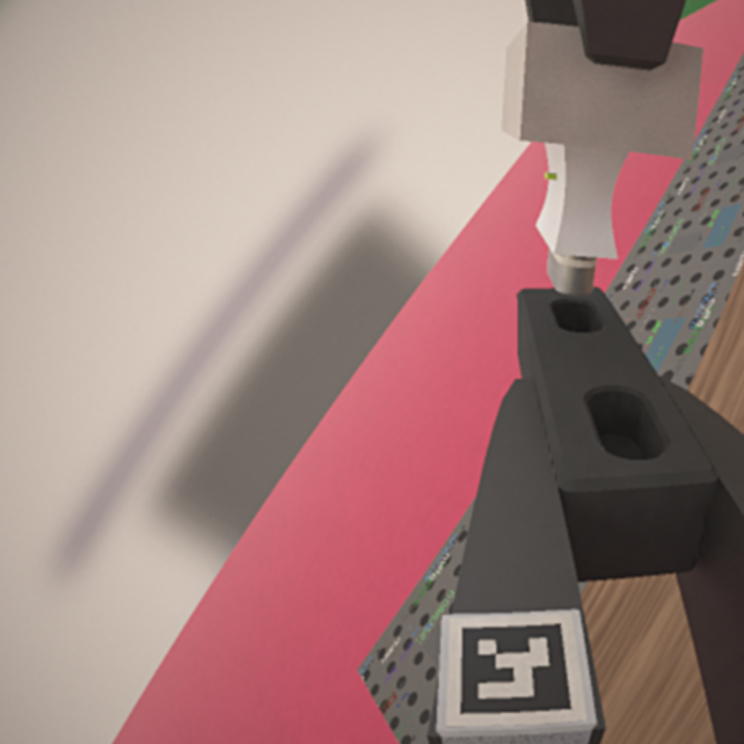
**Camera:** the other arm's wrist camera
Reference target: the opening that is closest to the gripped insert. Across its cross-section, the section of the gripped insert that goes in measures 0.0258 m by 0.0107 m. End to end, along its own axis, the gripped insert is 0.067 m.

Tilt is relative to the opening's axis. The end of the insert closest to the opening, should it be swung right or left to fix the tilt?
It should be swung right.
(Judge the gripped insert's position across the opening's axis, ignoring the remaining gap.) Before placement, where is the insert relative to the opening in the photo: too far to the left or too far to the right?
It's too far to the left.
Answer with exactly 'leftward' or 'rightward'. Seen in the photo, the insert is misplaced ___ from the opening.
leftward
